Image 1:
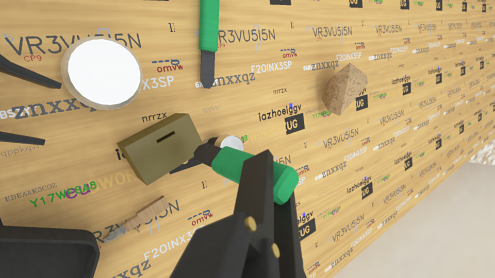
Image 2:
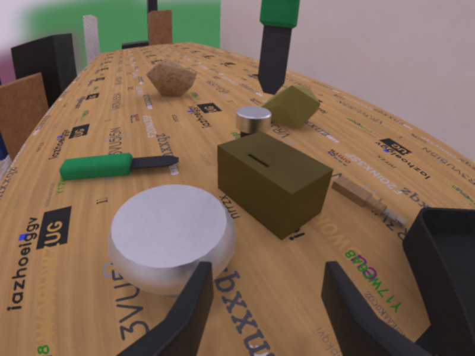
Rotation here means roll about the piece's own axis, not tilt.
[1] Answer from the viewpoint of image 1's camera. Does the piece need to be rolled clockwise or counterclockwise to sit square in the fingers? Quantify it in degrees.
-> clockwise, 10 deg
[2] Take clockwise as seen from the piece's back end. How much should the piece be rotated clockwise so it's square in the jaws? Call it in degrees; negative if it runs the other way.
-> +10
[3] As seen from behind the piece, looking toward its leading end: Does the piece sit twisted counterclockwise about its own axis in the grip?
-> yes
